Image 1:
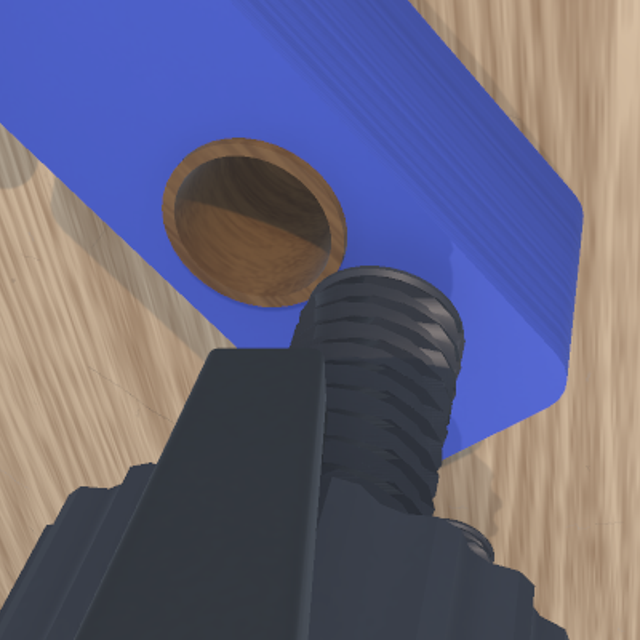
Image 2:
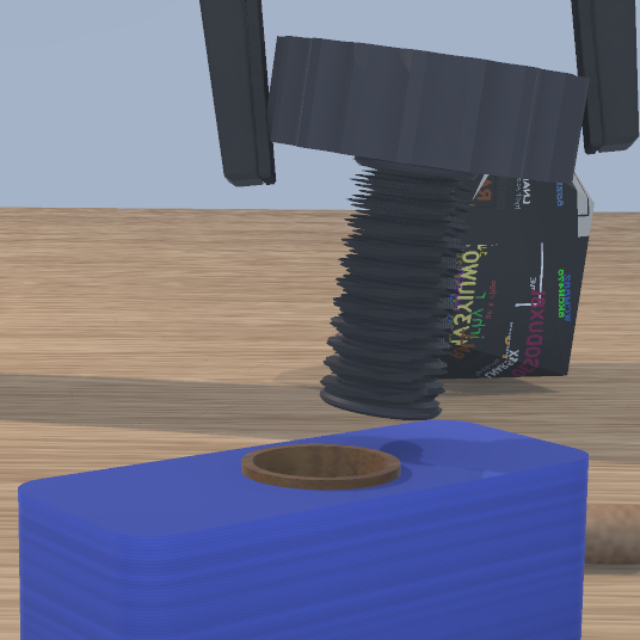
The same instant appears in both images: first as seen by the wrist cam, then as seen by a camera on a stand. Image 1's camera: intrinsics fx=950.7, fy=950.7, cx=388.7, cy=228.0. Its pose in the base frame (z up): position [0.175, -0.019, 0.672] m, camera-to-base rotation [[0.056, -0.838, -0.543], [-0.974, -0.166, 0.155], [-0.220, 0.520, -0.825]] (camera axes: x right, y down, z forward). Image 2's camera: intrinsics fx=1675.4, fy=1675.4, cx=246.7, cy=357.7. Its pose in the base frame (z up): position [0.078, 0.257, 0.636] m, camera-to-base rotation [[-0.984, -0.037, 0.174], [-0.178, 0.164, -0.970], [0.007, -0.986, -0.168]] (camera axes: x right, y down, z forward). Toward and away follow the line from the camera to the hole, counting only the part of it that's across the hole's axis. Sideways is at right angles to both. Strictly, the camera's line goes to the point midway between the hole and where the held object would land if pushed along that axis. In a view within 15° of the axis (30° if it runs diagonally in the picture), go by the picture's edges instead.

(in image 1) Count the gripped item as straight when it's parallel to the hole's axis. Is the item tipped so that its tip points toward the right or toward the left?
Its tip points toward the left.

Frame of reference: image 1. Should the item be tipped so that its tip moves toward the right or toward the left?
Its tip should move toward the right.

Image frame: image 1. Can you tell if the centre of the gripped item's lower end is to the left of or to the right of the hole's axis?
Right

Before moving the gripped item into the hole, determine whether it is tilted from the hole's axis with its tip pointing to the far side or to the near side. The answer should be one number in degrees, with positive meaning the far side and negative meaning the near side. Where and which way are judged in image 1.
-6

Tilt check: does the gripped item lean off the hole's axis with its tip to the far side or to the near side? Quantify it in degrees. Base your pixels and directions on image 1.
6° to the near side
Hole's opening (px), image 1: (251, 229)
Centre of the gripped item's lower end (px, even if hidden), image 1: (385, 322)
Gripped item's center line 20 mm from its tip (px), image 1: (347, 457)
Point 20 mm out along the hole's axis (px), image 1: (187, 327)
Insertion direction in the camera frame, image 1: [0.22, -0.52, 0.83]
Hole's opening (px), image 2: (320, 461)
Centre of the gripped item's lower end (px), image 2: (379, 407)
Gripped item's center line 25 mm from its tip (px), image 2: (403, 250)
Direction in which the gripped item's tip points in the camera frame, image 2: [-0.14, 0.98, 0.15]
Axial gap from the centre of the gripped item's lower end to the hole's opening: 5 mm
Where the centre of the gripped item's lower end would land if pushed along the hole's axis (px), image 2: (378, 437)
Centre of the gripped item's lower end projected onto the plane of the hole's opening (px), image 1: (393, 299)

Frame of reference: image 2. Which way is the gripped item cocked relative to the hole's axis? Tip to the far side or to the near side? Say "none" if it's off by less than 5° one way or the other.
none

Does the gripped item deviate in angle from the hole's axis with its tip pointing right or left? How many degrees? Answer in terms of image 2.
7° left

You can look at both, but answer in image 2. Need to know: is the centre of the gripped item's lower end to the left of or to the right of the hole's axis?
Right

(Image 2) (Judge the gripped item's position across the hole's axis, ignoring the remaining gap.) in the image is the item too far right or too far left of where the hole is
too far right
